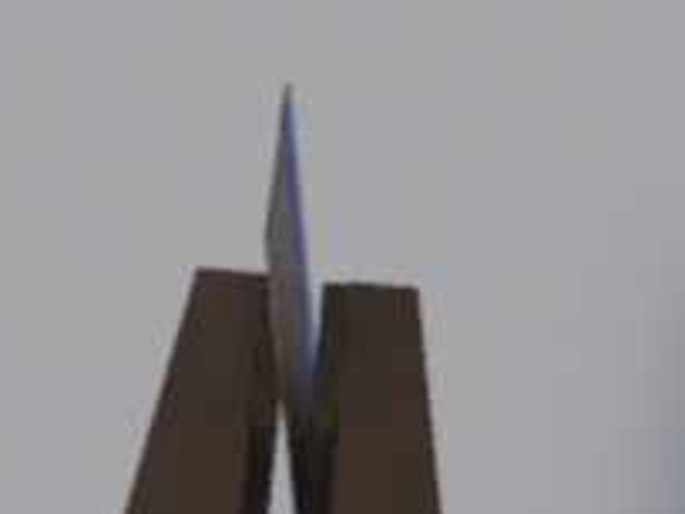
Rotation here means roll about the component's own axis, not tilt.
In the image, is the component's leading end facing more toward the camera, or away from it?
away
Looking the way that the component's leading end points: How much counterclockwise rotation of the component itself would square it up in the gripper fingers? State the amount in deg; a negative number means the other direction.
-10
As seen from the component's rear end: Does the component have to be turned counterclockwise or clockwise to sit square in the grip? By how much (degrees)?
clockwise, 10°
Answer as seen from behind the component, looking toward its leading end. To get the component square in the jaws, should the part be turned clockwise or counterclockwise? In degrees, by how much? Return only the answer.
clockwise, 10°
